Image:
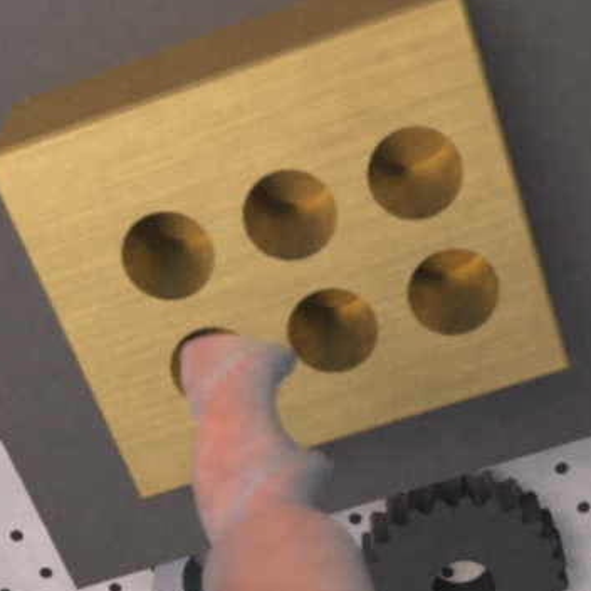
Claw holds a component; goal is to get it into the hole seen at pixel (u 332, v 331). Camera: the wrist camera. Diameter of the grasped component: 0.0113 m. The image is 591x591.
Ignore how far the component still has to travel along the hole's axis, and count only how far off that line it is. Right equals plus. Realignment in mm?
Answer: 10.4 mm
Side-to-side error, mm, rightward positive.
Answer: -10.4 mm
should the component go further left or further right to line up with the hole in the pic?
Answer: further right
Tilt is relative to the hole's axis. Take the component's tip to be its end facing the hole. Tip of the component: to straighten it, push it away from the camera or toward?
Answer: Toward
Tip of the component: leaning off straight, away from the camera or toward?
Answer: Away
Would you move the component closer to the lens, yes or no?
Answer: No
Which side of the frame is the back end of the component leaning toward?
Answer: Right
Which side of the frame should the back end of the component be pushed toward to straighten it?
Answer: Left
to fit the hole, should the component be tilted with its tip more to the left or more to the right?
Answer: right
